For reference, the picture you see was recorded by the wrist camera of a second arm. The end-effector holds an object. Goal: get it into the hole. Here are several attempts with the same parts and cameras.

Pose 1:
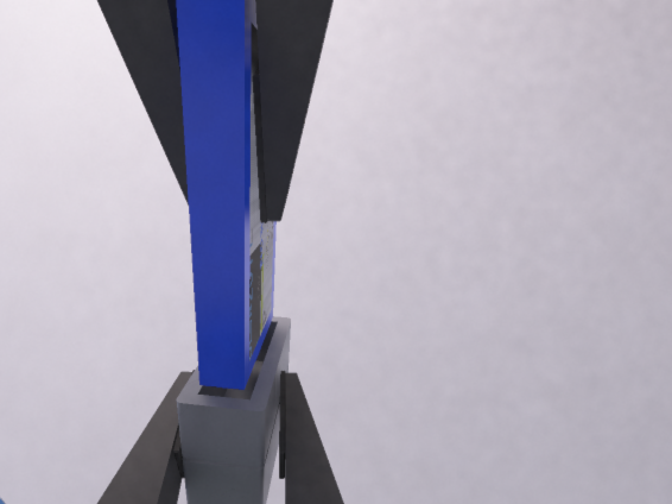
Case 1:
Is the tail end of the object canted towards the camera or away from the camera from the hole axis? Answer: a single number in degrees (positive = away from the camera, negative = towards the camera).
0
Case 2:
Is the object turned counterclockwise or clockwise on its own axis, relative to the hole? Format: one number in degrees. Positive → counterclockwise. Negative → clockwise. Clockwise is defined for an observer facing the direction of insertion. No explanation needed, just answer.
0
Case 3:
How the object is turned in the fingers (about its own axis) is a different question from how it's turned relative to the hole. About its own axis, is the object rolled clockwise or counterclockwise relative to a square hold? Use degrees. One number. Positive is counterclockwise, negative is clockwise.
0
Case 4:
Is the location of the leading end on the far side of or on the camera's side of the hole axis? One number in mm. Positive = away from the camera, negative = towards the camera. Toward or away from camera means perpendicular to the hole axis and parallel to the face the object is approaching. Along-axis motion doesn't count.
-0.6
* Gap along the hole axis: 2.0 mm

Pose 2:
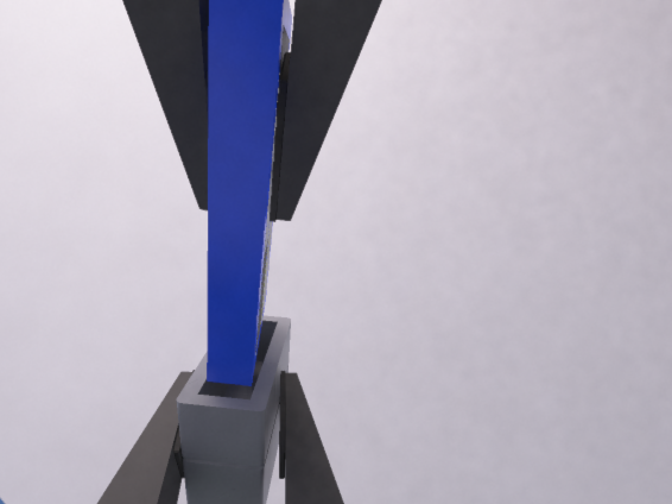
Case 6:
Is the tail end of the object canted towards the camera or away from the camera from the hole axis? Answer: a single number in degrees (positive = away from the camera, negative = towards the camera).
-6
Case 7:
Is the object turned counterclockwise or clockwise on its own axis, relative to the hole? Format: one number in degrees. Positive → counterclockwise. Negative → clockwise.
5
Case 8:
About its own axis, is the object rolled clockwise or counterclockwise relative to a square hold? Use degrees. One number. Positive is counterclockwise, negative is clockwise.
0
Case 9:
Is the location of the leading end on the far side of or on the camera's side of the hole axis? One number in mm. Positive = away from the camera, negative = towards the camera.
2.2
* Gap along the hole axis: 3.9 mm

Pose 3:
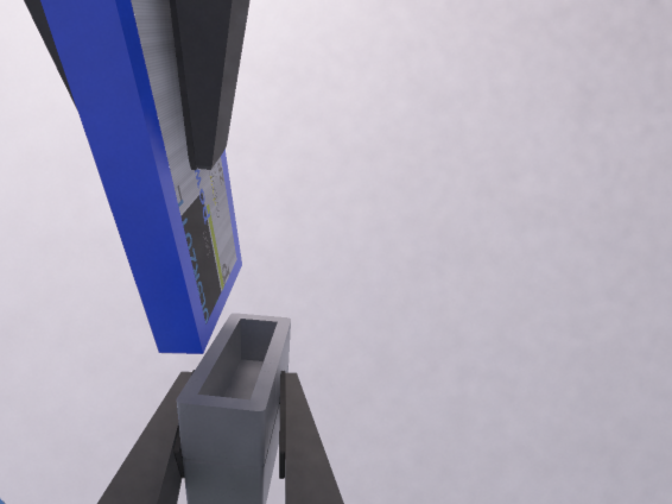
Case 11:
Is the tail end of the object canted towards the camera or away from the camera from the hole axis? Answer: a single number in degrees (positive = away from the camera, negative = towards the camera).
-9
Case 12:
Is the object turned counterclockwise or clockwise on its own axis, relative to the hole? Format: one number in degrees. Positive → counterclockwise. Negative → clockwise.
0
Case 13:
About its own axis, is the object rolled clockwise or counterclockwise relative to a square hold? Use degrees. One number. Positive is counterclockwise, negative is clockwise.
1
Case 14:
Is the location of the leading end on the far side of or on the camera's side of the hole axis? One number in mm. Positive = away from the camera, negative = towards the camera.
3.3
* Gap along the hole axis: 13.8 mm

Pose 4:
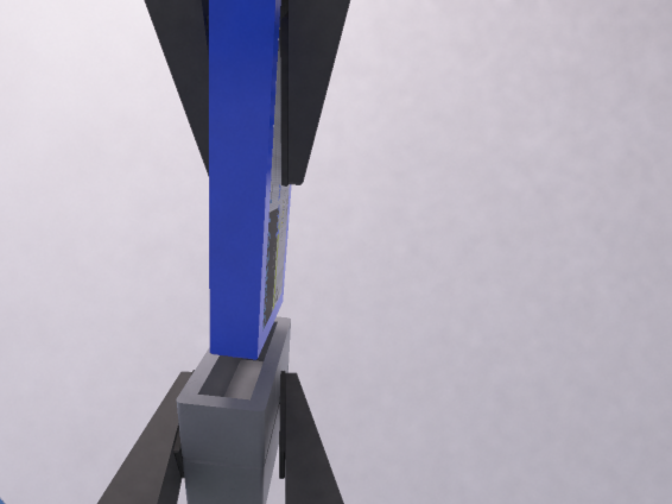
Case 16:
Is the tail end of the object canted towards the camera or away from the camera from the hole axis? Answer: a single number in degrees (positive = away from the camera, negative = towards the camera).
4
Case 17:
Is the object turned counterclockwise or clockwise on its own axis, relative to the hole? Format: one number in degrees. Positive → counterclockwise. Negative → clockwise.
0
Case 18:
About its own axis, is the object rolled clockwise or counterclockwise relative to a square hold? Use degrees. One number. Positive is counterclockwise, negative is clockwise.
0
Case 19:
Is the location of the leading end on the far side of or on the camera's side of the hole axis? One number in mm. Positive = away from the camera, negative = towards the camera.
-2.8
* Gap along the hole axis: 10.1 mm

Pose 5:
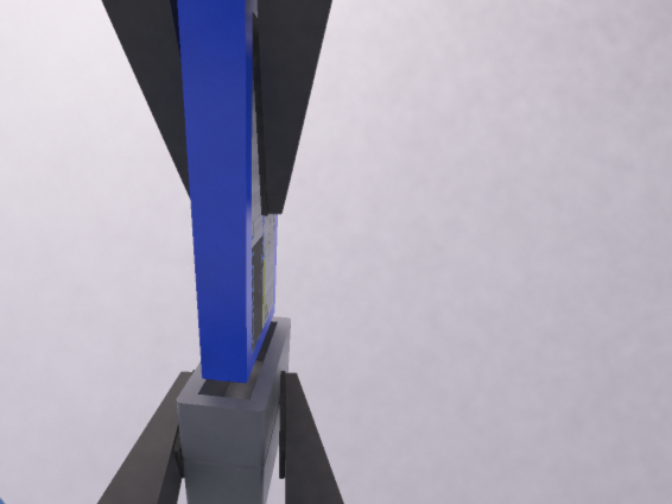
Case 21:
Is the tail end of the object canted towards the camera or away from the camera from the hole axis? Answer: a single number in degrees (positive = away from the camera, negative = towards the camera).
0
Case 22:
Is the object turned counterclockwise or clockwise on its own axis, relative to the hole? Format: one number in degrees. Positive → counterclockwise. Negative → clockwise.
0
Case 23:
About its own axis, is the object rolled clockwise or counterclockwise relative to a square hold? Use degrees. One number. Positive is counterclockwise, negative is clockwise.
0
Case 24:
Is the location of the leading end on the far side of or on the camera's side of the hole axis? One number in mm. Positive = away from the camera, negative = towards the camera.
0.0
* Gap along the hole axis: 3.6 mm

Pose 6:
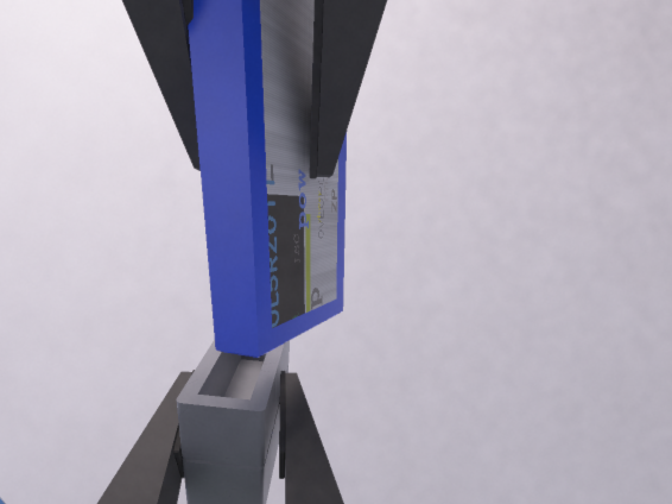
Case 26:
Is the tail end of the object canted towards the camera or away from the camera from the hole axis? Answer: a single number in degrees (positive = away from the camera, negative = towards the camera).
10
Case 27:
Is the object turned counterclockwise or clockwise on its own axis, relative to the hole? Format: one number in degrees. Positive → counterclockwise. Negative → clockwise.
-22
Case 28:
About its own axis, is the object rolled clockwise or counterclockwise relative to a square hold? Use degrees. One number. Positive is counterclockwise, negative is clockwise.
-23
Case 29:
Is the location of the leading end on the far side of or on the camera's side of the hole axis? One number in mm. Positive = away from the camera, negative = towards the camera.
-12.0
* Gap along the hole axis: 13.2 mm

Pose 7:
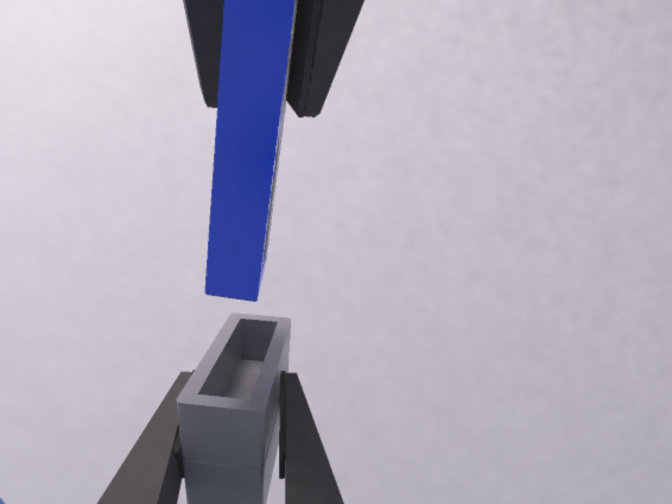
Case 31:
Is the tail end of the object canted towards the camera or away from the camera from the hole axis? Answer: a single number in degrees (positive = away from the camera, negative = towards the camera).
4
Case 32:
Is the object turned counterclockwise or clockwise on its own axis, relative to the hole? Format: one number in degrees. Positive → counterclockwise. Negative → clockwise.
7
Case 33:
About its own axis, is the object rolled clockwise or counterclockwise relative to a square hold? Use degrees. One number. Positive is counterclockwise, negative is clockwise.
-15
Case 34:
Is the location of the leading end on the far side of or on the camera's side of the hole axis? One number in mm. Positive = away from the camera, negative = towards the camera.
-2.7
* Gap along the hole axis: 24.2 mm

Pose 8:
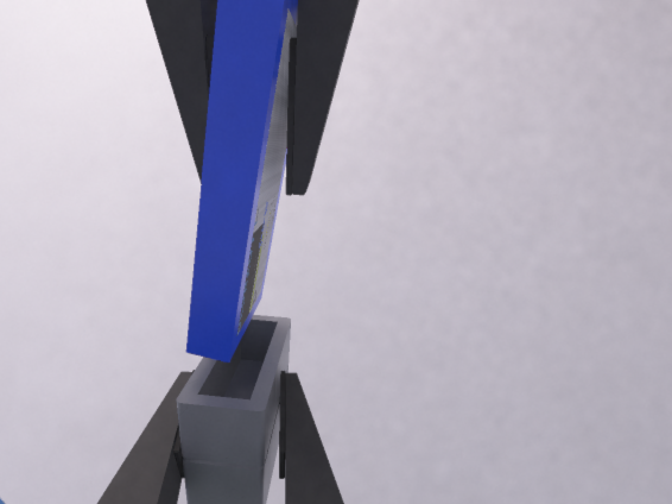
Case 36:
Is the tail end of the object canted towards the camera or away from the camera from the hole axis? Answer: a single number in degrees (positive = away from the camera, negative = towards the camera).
-2
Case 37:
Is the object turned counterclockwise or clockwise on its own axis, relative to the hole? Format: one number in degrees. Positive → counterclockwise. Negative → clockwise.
0
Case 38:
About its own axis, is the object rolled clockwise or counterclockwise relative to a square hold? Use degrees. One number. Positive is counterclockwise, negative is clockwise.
0
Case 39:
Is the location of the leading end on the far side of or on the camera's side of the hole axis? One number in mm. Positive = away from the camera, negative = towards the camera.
6.0
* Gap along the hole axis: 6.9 mm
